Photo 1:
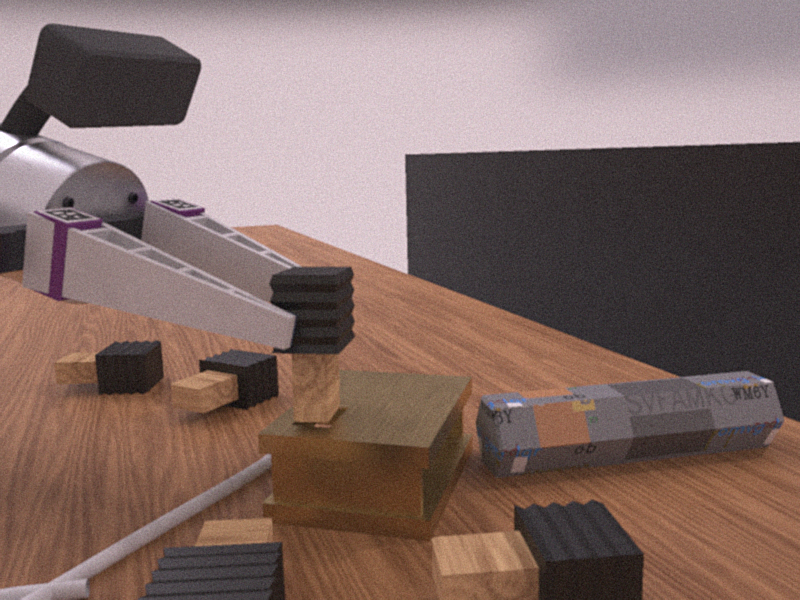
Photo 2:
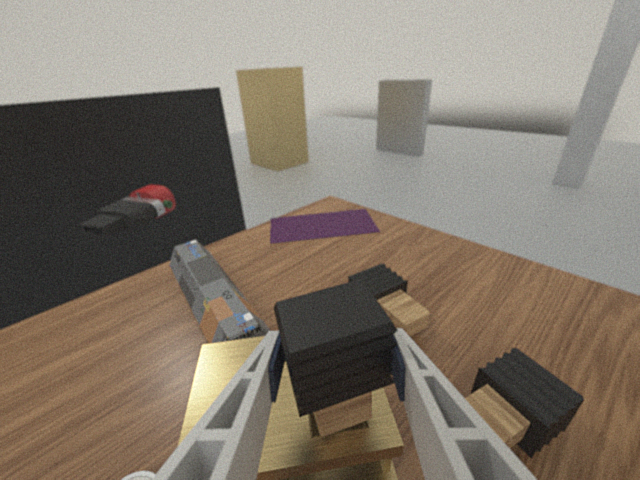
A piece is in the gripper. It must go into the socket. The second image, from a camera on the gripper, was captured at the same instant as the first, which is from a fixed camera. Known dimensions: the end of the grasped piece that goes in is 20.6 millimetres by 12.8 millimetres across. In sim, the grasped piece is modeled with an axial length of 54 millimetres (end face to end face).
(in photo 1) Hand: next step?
Swing the piece's upper end 3° toward the viewer, pivoting on its tip. Turn it 9° clockwise, as seen from its upper end. Shift the piece 1.3 mm to the right and 1.5 mm away from the viewer. Then guide it straight in.
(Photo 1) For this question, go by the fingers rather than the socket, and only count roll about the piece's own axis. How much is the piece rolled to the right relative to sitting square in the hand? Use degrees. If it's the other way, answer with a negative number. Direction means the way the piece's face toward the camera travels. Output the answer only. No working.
18
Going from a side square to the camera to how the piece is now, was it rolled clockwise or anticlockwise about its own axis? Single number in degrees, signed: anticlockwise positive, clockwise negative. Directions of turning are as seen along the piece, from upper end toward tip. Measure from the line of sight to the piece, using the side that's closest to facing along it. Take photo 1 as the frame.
-13
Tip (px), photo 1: [317, 414]
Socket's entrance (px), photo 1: [321, 415]
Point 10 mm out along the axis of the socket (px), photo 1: [319, 390]
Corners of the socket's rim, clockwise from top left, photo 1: [293, 424], [315, 405], [347, 407], [327, 426]
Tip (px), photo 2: [341, 412]
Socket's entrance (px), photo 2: [336, 413]
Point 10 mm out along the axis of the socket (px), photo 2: [335, 398]
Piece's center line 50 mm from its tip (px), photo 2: [331, 319]
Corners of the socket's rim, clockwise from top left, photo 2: [308, 402], [358, 394], [366, 426], [312, 435]
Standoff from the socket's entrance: 1.3 mm
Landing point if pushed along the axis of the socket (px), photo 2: [341, 414]
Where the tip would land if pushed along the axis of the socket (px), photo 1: [317, 417]
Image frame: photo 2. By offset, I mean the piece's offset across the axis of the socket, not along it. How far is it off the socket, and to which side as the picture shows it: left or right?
1.9 mm to the right
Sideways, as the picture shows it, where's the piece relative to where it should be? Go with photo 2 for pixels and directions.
Too far right
